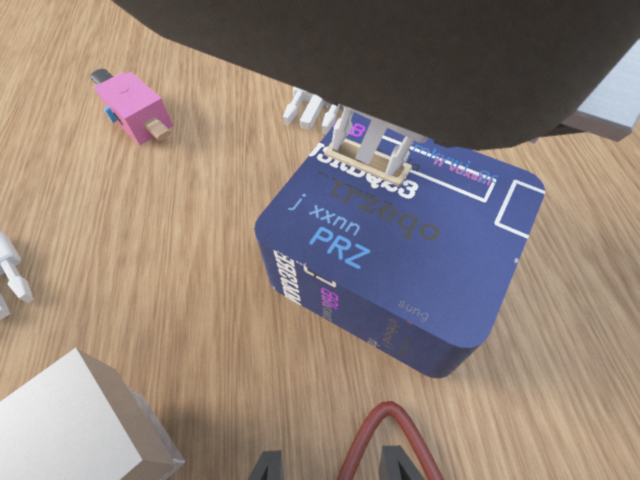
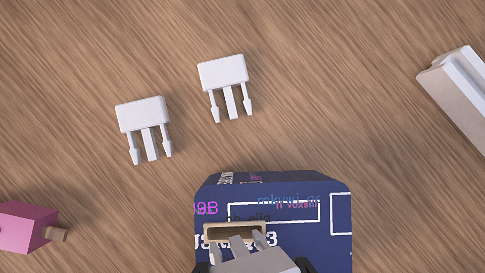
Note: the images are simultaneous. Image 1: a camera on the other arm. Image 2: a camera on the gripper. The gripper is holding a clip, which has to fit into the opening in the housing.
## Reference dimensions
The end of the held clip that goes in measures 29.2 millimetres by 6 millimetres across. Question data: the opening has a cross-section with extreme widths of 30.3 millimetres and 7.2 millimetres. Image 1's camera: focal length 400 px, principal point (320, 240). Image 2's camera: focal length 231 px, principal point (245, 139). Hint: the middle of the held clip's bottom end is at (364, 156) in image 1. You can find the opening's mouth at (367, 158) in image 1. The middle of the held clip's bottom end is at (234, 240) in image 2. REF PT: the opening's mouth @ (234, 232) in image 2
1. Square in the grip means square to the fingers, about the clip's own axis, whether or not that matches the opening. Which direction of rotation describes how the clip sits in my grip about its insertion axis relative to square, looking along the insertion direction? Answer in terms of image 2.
Counterclockwise

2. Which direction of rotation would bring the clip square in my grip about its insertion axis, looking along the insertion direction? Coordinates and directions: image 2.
Clockwise
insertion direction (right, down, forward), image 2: [-0.03, -0.02, 1.00]
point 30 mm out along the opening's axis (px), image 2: (233, 262)
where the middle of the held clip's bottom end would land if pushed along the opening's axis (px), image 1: (363, 162)
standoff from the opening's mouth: 3.4 mm

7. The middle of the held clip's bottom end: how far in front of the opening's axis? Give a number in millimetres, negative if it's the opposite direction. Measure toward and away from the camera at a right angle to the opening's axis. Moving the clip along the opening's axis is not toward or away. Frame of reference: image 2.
-2.9

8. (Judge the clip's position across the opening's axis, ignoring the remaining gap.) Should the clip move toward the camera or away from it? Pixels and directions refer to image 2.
toward
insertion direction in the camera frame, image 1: [0.03, 0.52, 0.85]

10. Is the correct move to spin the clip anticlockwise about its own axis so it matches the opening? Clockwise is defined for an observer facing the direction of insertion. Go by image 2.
no

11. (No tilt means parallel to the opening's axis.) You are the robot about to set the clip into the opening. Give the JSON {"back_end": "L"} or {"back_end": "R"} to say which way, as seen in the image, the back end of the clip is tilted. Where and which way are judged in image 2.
{"back_end": "R"}
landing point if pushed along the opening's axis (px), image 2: (234, 238)
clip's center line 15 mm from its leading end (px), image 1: (375, 132)
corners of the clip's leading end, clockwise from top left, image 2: (209, 242), (256, 228), (258, 239), (211, 253)

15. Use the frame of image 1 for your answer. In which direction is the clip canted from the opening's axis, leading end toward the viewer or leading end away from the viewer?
away

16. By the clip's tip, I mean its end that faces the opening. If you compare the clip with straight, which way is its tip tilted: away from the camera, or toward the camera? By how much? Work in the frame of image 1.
Away from the camera, 6 degrees

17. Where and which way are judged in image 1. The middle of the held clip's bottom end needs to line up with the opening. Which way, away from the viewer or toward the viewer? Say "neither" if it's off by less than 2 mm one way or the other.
away

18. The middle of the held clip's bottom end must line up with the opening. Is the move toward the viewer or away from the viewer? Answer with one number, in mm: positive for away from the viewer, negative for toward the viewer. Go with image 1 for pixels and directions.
2.6
